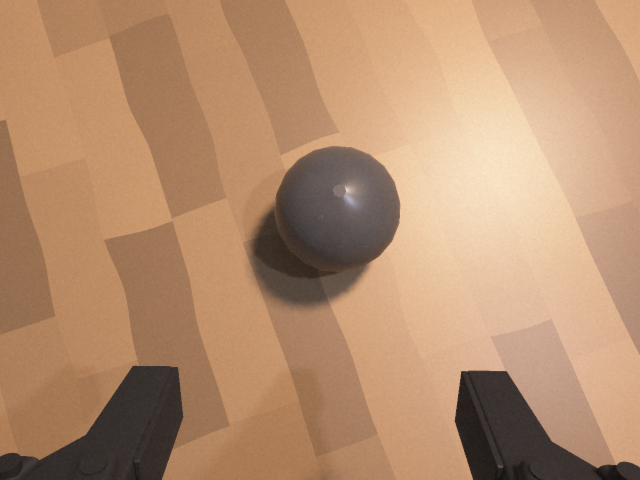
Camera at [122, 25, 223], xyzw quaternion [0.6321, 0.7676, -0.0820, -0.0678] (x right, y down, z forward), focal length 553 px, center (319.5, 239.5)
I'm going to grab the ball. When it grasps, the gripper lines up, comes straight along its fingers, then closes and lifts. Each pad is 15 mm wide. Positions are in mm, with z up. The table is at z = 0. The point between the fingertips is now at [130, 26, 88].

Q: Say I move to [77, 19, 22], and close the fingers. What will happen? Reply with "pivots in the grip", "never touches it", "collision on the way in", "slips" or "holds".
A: holds

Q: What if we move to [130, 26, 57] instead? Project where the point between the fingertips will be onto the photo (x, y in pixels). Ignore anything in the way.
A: [319, 387]

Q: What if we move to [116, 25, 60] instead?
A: [324, 340]

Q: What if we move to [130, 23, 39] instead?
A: [308, 382]

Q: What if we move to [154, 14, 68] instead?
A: [255, 472]

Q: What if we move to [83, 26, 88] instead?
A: [355, 203]

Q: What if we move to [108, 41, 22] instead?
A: [370, 328]
